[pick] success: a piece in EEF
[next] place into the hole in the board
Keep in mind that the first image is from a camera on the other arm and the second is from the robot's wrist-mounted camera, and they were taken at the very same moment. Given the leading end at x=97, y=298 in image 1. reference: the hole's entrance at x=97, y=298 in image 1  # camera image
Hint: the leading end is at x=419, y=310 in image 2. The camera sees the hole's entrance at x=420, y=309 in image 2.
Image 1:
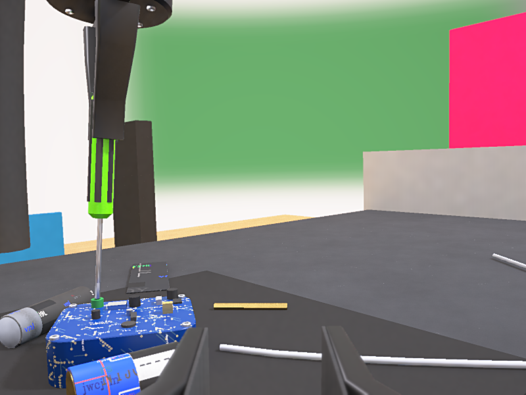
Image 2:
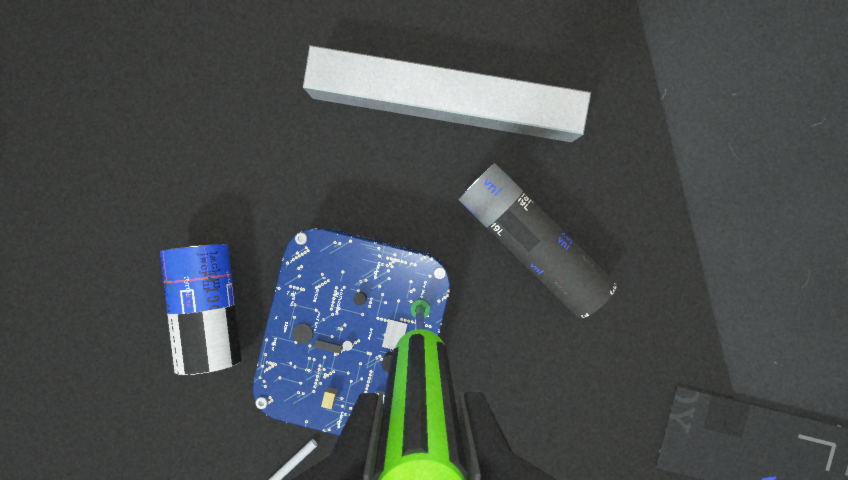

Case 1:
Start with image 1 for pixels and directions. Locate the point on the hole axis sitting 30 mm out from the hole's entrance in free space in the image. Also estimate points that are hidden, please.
x=94, y=250
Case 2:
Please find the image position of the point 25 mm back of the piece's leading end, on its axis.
x=98, y=258
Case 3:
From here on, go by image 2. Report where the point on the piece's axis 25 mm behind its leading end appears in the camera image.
x=420, y=327
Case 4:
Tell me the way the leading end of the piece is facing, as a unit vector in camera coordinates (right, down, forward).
[0.00, -0.12, 0.99]
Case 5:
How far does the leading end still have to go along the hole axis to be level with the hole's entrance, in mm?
0.3 mm
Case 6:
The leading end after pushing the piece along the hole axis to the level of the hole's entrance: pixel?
x=419, y=310
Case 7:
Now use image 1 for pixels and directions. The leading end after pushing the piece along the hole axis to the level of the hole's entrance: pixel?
x=97, y=298
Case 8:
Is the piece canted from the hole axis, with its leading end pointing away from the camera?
no
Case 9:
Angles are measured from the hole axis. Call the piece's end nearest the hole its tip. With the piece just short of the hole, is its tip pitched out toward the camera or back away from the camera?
Out toward the camera
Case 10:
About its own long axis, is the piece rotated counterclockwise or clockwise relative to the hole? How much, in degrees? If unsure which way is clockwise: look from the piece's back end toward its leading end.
Can't tell exactly from this view: somewhere between 9 deg counterclockwise and 37 deg counterclockwise. A closer look or another angle would help.
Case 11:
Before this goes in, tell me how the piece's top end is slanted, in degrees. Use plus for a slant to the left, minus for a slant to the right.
-5°
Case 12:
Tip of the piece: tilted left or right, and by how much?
Left by 5°
